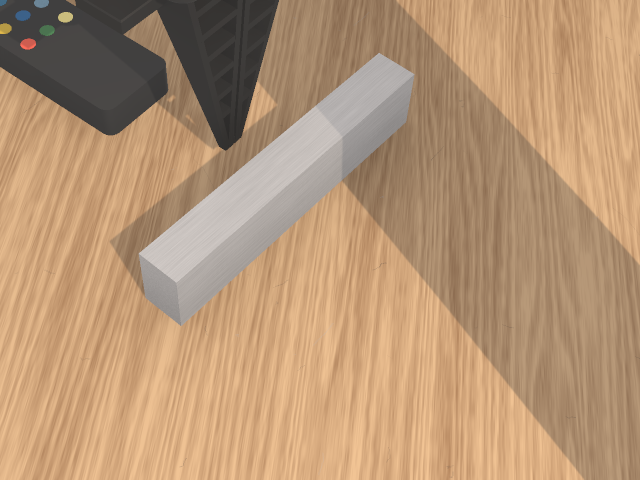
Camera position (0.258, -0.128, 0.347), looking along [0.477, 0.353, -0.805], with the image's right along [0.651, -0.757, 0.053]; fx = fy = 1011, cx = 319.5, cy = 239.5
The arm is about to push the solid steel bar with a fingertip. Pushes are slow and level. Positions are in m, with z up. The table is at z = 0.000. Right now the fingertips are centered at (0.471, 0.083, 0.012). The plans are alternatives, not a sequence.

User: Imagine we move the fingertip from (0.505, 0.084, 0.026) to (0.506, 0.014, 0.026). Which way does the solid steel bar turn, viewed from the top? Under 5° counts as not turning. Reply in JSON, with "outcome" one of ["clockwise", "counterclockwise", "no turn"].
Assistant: {"outcome": "clockwise"}

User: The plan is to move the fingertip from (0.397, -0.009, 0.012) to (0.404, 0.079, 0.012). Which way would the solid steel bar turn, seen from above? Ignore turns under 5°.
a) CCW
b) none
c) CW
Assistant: c

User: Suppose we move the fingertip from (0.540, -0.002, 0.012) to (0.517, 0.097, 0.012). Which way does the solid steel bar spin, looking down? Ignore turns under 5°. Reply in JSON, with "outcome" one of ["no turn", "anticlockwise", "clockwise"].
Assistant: {"outcome": "anticlockwise"}

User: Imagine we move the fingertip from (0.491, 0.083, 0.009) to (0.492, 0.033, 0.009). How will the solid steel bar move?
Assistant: It slides, and turns clockwise by about 20° (seen from above).
